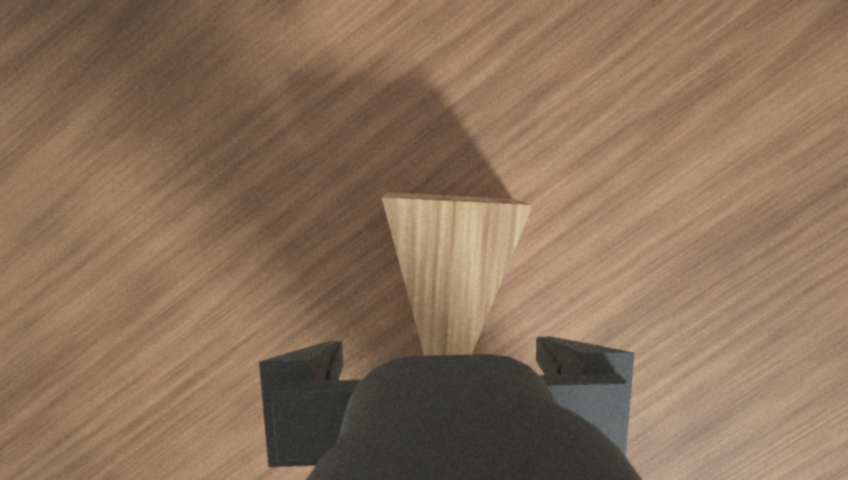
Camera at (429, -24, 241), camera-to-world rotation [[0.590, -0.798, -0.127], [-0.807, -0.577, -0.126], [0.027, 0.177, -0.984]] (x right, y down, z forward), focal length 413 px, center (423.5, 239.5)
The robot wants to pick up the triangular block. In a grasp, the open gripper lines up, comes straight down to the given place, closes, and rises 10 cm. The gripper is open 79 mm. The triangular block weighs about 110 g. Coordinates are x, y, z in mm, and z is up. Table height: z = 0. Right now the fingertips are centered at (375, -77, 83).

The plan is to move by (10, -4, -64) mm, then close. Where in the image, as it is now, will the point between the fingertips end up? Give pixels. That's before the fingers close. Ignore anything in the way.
(448, 290)

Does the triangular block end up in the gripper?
Yes
